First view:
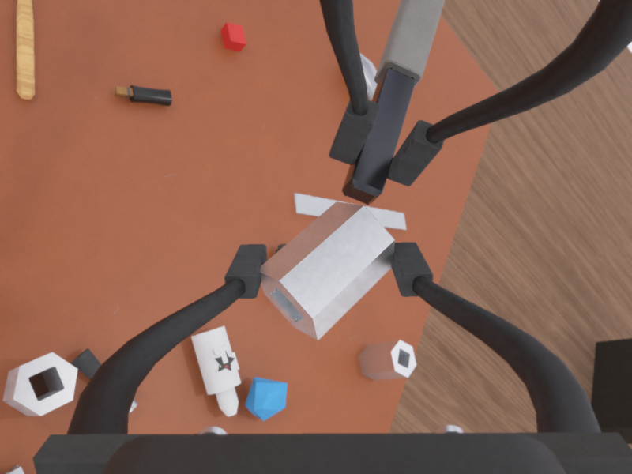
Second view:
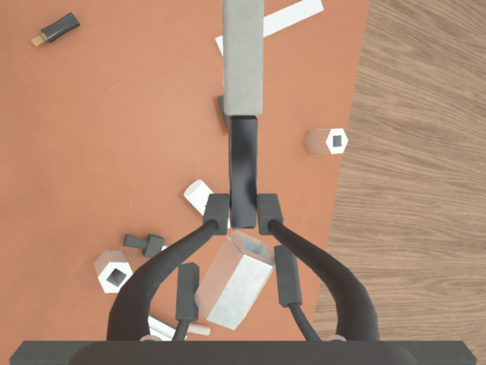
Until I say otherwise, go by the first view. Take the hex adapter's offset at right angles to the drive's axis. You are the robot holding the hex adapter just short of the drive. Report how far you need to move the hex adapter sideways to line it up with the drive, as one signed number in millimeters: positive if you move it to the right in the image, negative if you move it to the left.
-5.9 mm

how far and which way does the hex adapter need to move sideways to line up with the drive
5.9 mm left

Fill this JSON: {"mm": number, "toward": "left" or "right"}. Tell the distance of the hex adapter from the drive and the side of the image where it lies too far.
{"mm": 5.9, "toward": "right"}

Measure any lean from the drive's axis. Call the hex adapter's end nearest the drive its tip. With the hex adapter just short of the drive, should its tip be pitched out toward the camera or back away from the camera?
Out toward the camera

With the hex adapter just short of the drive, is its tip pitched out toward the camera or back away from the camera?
Back away from the camera

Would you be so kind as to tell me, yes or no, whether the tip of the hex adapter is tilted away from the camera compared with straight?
Yes

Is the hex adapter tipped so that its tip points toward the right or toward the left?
Its tip points toward the right.

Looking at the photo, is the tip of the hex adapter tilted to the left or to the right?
To the right.

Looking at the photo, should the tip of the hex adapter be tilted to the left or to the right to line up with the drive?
To the left.

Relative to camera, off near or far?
Far
